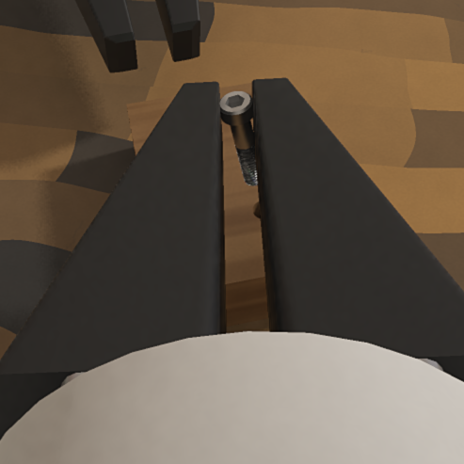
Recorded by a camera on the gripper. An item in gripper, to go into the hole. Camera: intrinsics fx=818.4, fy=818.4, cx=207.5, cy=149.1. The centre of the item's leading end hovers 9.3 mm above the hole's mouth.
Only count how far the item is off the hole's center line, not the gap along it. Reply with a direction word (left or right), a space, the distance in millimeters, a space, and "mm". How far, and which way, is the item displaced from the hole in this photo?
left 2.6 mm
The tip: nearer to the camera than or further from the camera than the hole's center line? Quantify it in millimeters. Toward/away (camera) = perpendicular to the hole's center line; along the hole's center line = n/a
Further, 1.6 mm
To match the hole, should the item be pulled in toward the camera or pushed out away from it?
Pulled in
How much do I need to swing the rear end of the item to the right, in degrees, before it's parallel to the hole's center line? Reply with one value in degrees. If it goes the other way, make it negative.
8
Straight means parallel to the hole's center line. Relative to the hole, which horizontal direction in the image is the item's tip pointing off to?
Right
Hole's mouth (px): x=265, y=209
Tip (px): x=254, y=179
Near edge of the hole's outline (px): x=266, y=219
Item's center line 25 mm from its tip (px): x=234, y=101
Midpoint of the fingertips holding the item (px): x=236, y=112
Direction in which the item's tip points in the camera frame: [0.21, 0.70, 0.68]
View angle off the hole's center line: 42°
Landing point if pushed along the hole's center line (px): x=255, y=205
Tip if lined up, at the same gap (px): x=265, y=183
